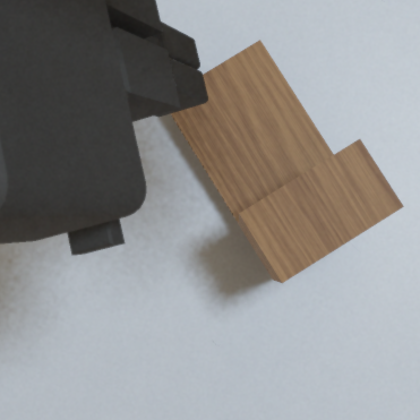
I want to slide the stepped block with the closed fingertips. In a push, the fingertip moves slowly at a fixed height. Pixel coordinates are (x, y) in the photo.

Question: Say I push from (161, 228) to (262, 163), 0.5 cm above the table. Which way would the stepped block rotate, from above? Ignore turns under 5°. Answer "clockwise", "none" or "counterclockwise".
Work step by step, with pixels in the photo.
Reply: In the photo, it goes mostly right.
The center of mass is at (291, 189). Projected to the push's height, it's at (287, 194).
The push's line passes above the center of mass.
Pushing right, above the center of mass, turns it clockwise.
Answer: clockwise
